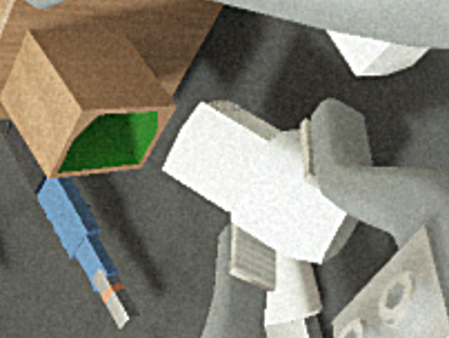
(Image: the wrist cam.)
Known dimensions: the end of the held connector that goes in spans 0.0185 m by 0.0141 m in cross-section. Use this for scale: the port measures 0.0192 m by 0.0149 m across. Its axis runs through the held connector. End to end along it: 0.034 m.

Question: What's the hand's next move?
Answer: Swing the held connector's back end 21 degrees left and 6 degrees towards the camera, pivoting on its tip. Turn it 14 degrees counterclockwise, as seen from its back end. Shift the held connector 14.2 mm left and 5.1 mm towards the camera. Then push it straight in.
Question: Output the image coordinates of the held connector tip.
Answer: [199, 133]
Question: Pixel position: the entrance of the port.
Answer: [114, 141]
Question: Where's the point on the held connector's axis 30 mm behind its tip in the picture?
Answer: [330, 213]
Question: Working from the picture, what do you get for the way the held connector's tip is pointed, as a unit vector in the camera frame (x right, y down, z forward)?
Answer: [-0.83, -0.51, 0.25]
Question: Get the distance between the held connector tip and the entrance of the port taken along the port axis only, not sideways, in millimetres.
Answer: 6.3 mm
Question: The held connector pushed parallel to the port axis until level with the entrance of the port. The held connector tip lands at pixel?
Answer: [183, 111]
